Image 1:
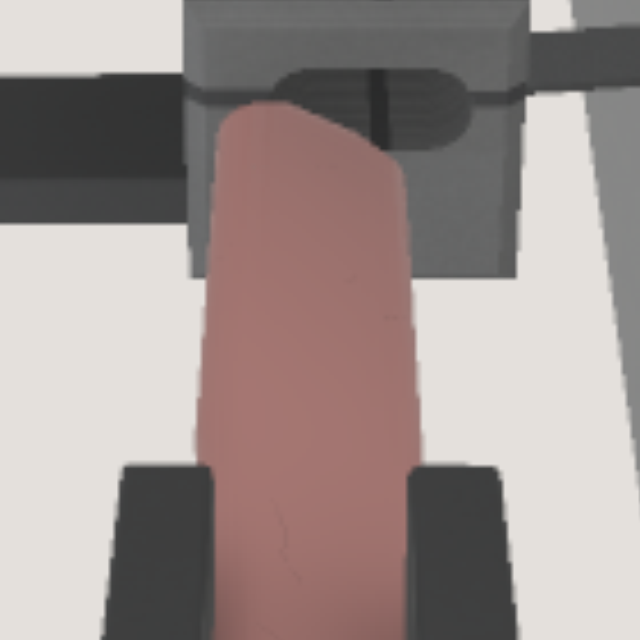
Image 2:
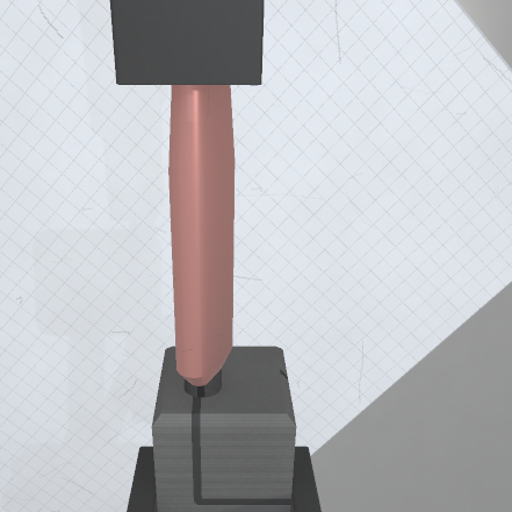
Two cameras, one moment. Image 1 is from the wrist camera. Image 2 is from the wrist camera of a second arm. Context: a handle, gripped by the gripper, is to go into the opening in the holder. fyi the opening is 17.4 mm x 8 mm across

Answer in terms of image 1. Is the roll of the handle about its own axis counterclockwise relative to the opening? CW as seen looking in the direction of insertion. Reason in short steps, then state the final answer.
Across its leading end, its midline runs from (259, 114) to (363, 159)
Matched to the opening, that would run from (253, 137) to (370, 137)
So it's rolled about 26° clockwise
So: no
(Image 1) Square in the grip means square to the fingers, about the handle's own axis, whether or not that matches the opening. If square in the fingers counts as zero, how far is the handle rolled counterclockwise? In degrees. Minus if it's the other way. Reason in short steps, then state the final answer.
Across its leading end, its midline runs from (259, 114) to (363, 159)
Square in the fingers, that would run from (253, 137) to (370, 137)
So it's rolled about 26° clockwise
So: -26
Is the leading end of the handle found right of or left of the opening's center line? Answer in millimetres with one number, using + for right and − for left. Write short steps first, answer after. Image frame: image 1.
Leading end at (311, 137), opening at (370, 109)
Gap along the axis ≈ 3.4 mm
Pushed straight in, it lands at (311, 116)
Its miss has a component of 58.5 px left
Scale that way ≈ 11.88 px/mm
Offset = 58.5 / 11.88 = 4.9 mm
So: -4.9
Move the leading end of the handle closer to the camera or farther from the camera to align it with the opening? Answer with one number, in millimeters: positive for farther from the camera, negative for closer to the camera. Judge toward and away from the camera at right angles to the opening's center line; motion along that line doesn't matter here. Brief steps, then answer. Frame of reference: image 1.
Image 1: leading end at (311, 137), opening at (370, 109)
Image 2: leading end at (205, 373), opening at (203, 373)
Let g be the gap along the axis, d the offset away from image 1's camera, and s the offset to the right in image 1
s ≈ -4.9 mm
In image 1 it looks 2.1 mm out along the axis: 0.5 g + 0.86 d + 0.02 s = 2.1
In image 2 it looks 0.1 mm out along the axis: 0.83 g - 0.01 d + 0.55 s = 0.1
Solving: g = 3.4 mm, d = 0.6 mm
So: -0.6
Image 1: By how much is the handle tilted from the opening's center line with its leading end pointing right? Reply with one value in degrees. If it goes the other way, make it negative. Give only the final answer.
0
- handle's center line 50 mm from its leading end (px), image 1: (310, 545)
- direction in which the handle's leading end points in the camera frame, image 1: [0.02, -0.46, 0.89]
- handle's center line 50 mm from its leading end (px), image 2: (202, 119)
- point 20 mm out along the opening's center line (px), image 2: (201, 289)
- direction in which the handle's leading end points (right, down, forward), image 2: [0.00, 0.89, 0.46]
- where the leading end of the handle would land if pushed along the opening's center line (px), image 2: (206, 386)
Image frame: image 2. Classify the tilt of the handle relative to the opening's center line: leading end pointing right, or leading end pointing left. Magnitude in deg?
0 degrees
